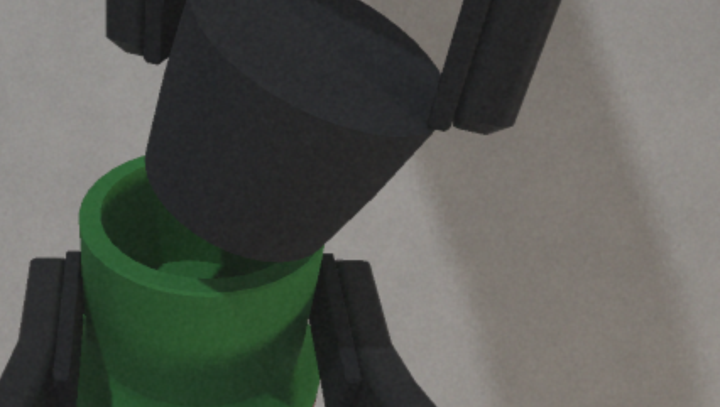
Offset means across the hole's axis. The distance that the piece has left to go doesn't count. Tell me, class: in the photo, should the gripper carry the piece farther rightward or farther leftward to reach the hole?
It should carry it farther leftward.

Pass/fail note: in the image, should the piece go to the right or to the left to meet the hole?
To the left

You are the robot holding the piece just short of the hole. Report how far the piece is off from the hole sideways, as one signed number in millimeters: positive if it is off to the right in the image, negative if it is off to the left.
+5.1 mm

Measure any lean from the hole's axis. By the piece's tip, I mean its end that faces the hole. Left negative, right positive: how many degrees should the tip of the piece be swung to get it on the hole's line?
19°

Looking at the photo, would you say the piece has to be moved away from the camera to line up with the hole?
Yes

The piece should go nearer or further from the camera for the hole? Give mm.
Further, 7.7 mm.

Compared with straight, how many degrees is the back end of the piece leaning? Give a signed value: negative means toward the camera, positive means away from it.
-5°

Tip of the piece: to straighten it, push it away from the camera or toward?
Toward

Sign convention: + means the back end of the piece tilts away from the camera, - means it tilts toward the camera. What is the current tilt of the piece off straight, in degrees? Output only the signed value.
-5
